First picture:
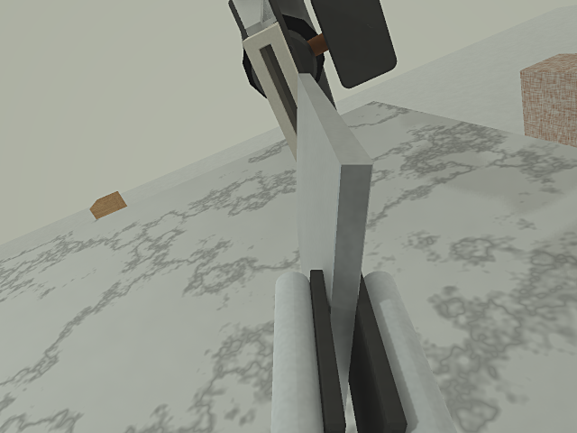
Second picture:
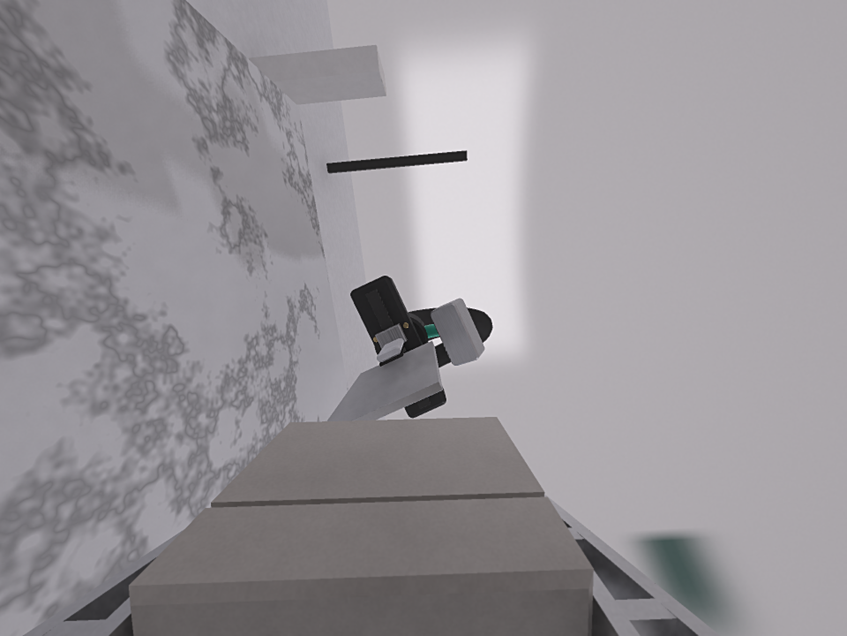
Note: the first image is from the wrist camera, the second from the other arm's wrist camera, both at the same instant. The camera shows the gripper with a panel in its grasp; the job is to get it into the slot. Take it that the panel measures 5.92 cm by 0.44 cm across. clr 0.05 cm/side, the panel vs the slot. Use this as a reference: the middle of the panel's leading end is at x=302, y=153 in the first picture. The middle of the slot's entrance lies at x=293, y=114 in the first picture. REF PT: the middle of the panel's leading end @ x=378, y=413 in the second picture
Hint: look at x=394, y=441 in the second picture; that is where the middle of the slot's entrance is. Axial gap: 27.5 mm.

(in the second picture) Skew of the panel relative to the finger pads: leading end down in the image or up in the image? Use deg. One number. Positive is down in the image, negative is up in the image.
+1.3
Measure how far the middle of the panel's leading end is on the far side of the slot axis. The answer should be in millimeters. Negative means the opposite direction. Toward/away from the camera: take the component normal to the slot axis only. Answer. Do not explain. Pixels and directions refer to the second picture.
+3.4
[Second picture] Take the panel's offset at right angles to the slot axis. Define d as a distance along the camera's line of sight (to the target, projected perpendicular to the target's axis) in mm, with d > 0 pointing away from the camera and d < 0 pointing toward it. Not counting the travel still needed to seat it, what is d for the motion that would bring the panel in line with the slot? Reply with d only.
-3.4
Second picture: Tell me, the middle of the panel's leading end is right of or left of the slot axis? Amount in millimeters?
left, 8.3 mm
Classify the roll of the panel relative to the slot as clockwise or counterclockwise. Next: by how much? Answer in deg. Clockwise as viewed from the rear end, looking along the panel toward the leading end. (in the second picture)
clockwise, 23.8°
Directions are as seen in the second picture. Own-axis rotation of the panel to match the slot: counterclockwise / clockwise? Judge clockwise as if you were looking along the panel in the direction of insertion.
counterclockwise
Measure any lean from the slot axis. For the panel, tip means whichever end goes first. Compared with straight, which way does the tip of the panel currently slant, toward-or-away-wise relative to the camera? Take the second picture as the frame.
Away from the camera
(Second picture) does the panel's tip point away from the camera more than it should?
yes
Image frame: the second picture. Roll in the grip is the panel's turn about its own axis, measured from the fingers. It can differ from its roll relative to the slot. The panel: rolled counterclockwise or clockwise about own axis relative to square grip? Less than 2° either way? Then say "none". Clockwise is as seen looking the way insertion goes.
none
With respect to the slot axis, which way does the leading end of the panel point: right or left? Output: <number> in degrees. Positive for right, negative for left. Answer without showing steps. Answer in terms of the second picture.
-0.7
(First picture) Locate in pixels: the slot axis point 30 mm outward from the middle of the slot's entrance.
x=296, y=134
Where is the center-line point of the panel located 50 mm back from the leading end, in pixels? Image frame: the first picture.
x=314, y=211
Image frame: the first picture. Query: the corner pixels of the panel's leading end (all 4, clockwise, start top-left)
x=297, y=73, x=309, y=73, x=306, y=220, x=296, y=220
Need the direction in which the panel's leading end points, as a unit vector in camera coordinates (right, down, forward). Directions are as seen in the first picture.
[-0.04, -0.46, 0.89]
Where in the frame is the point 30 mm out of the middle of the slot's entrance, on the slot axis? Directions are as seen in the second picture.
x=399, y=408
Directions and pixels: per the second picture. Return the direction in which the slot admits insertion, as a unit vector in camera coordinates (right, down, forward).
[0.02, 0.08, -1.00]
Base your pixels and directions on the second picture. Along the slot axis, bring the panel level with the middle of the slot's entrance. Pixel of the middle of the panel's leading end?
x=368, y=445
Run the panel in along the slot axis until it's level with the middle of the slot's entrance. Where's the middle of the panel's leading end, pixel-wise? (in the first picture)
x=299, y=133
